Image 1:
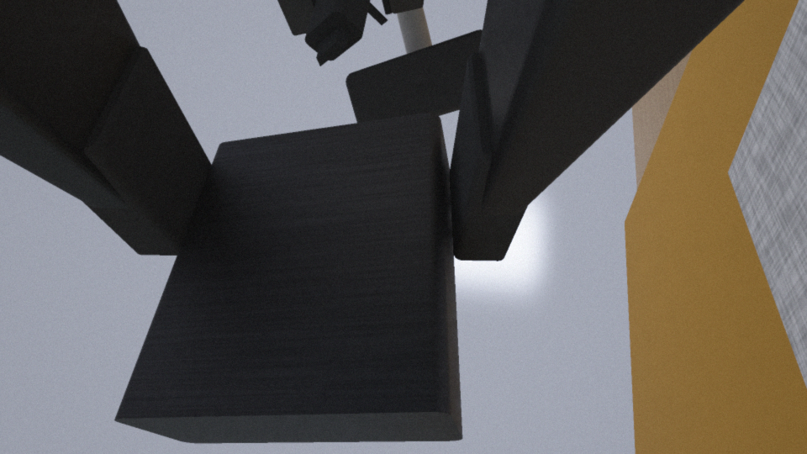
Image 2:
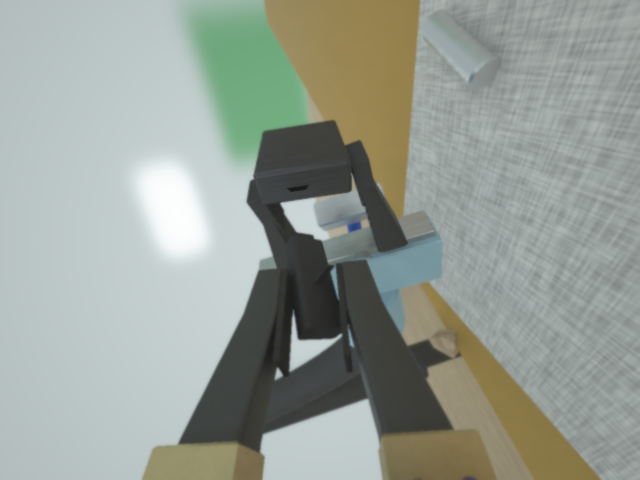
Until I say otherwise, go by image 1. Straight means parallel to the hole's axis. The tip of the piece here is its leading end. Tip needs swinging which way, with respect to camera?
Toward the camera.
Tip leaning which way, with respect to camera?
Away from the camera.
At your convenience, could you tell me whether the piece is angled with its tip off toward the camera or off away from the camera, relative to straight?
Away
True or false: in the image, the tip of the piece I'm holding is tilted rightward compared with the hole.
False
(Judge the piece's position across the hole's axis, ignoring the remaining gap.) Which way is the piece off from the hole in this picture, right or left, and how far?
Left, 2.3 mm
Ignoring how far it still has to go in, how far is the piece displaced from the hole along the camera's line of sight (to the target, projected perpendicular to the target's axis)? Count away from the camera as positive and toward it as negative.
-3.6 mm
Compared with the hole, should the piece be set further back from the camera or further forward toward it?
Further back
